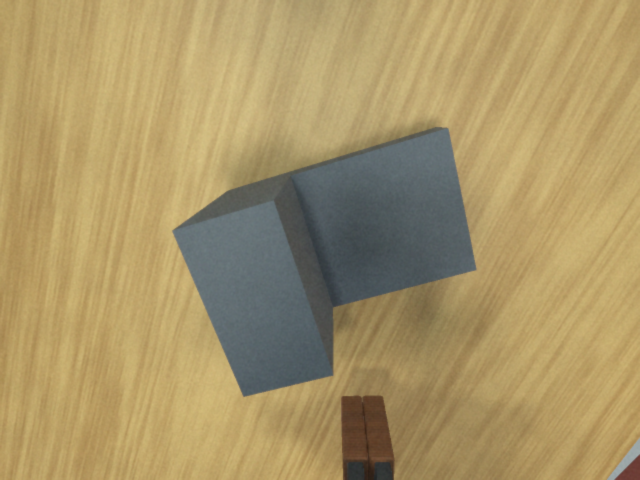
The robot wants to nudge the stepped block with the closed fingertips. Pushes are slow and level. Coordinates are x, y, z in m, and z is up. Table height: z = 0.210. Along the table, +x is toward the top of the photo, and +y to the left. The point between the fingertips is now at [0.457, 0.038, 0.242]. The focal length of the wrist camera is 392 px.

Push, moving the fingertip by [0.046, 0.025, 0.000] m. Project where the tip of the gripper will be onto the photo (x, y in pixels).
[295, 302]

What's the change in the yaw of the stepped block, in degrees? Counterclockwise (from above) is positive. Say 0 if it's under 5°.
-17

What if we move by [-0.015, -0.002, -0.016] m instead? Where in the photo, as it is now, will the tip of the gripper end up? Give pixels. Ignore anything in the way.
[361, 411]

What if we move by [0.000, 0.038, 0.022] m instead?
[256, 451]

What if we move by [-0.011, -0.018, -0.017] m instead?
[399, 403]

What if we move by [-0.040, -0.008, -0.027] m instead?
[372, 437]
